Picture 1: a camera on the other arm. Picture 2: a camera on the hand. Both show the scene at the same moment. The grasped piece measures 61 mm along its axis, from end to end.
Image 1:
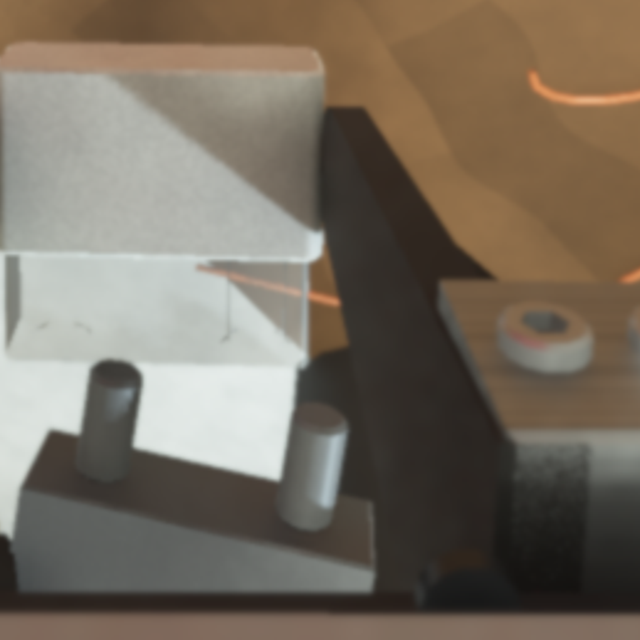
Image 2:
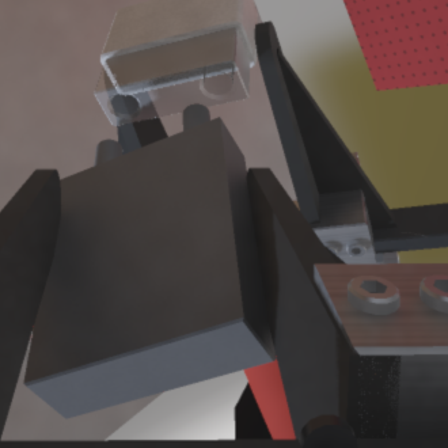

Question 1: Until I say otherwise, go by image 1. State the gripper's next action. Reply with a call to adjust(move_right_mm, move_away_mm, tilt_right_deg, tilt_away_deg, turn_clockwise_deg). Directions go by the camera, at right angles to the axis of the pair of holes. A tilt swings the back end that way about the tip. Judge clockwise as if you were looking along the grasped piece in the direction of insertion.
adjust(-7.2, 7.8, 8, 0, 6)
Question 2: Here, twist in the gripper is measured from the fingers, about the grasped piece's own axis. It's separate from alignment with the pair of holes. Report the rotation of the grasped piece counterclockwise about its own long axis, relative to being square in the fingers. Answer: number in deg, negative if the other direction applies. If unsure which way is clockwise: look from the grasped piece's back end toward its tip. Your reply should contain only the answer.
27
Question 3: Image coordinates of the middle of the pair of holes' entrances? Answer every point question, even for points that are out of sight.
[158, 342]
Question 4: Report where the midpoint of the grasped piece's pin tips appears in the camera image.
[217, 392]
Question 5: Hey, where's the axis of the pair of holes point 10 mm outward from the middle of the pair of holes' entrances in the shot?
[157, 418]
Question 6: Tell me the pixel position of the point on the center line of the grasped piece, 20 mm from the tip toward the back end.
[191, 550]
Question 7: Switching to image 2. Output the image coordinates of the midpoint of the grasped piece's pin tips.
[151, 130]
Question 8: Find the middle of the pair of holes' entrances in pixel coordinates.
[169, 96]
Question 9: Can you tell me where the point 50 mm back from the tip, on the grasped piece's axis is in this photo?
[148, 312]
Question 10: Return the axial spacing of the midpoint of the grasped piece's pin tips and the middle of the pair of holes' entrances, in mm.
2 mm
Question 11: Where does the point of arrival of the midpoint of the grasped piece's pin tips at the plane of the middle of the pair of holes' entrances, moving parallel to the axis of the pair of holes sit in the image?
[153, 124]
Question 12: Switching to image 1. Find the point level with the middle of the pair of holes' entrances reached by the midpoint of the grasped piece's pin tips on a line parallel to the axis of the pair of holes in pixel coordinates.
[217, 373]
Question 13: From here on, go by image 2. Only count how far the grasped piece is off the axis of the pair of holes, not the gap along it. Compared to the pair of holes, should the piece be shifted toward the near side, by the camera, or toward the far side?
Toward the near side, 10 mm.
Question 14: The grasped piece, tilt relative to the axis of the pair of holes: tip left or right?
Left
